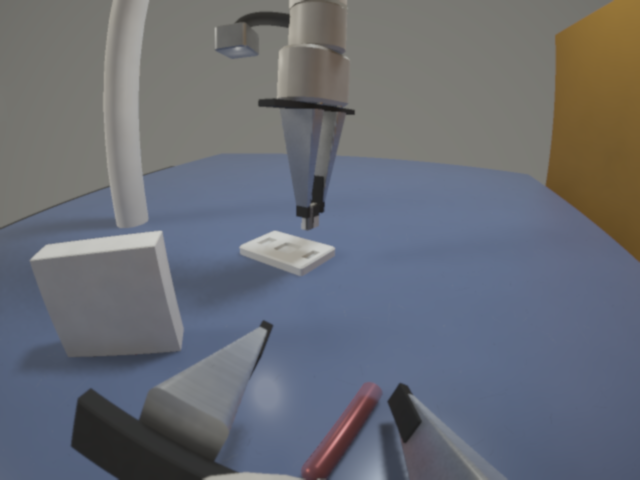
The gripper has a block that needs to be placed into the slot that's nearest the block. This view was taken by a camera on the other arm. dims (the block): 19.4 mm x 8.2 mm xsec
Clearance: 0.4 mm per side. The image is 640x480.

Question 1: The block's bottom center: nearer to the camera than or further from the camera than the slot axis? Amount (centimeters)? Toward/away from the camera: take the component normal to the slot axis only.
Hard to tell from this view: somewhere between 0.6 cm nearer and 0.5 cm further. I'd look again from closer, or from another side.
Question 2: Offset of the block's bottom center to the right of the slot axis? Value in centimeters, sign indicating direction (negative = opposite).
0.0
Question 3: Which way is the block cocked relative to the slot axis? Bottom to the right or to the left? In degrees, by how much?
3° left
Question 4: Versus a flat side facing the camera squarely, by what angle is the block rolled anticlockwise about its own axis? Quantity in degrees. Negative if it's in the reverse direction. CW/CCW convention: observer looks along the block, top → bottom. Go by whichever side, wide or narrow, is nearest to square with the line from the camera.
-33
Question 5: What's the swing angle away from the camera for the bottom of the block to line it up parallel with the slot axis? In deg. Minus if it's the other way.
3
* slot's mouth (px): (310, 254)
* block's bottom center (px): (310, 228)
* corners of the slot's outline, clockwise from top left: (300, 256), (313, 250), (320, 252), (308, 259)
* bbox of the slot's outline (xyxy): [300, 250, 320, 259]
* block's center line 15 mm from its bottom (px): (310, 213)
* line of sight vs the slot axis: 65°
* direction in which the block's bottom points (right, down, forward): [-0.04, 0.94, 0.33]
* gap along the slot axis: 2.8 cm
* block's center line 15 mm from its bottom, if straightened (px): (310, 213)
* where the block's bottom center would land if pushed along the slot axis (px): (310, 254)
